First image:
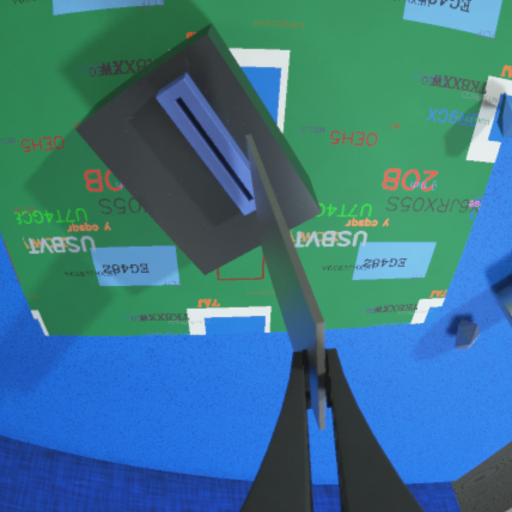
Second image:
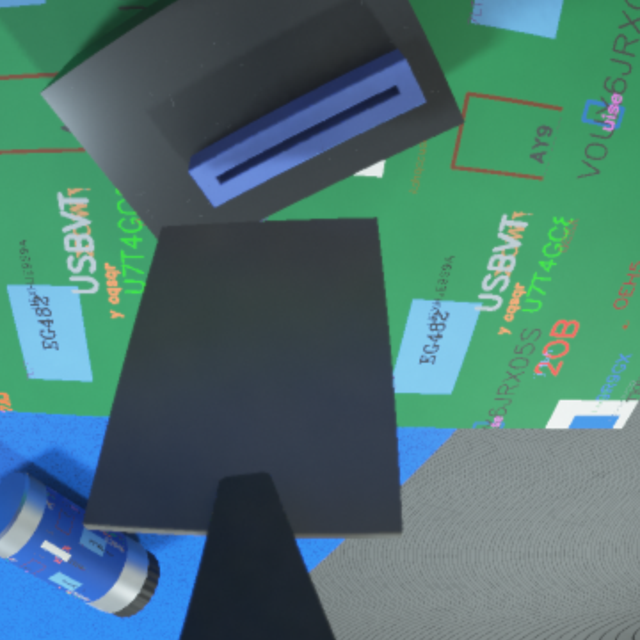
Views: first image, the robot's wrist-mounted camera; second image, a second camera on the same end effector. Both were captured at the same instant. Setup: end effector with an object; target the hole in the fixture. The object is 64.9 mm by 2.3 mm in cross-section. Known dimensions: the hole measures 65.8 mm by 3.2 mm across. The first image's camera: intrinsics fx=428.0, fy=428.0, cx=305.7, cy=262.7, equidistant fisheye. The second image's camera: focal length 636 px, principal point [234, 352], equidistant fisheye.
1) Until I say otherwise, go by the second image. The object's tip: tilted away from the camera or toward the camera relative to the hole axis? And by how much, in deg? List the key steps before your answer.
If it were straight, the object would be seen about 30° from end-on
It's seen about 37° from end-on
Its tail end leans 37 - 30 = 7° away from the camera, so its tip points toward the camera
Answer: Toward, 7°
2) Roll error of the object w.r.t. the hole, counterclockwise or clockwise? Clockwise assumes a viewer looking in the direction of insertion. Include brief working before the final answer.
Across its tip, its midline runs from [164, 229] to [375, 220]
Matched to the hole, that would run from [181, 260] to [366, 183]
So it's rolled about 24° clockwise
Answer: Clockwise
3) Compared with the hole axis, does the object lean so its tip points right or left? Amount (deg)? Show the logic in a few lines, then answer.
Tip at [268, 223]
50 mm back along its center line: [255, 349]
If it were straight, that would be at [271, 331]
The difference has a component of 18.7 px left
At about 4.18 px/mm, that's 18.7 / 4.18 = 4.5 mm
Its tail end leans asin(4.5 / 50) = 5° that way, so its tip points right
Answer: Right, 5°
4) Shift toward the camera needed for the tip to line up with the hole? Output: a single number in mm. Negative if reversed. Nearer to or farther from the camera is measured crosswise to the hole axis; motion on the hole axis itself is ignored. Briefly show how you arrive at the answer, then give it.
The second image: tip at [268, 223], hole at [305, 134]
The first image: tip at [256, 197], hole at [216, 152]
Let g be the gap along the axis, d the offset away from the second image's camera, and s the offset to the right in the second image
s ≈ -14.4 mm
In the second image it looks 23.9 mm out along the axis: 0.39 g + 0.92 d + 0.08 s = 23.9
In the first image it looks 19.6 mm out along the axis: 0.41 g - 0.21 d - 0.89 s = 19.6
Solving: g = 25.1 mm, d = 16.6 mm
Answer: +16.6
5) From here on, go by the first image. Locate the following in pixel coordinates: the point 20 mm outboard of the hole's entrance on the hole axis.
[214, 170]
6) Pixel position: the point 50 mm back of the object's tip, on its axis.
[282, 274]
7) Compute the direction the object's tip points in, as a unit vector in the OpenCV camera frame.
[-0.27, -0.67, 0.69]
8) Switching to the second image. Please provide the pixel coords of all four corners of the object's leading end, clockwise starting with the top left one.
[163, 226], [375, 216], [375, 223], [164, 232]
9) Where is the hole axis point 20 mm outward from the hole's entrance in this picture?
[310, 160]
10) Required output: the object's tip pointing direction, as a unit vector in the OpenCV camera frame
[0.10, -0.75, 0.65]
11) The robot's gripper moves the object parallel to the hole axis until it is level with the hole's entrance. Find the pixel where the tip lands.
[266, 185]
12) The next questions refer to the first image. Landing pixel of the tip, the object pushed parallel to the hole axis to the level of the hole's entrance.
[253, 172]
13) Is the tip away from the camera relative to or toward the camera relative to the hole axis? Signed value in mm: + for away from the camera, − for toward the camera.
+12.2
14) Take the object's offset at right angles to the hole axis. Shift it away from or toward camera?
Toward
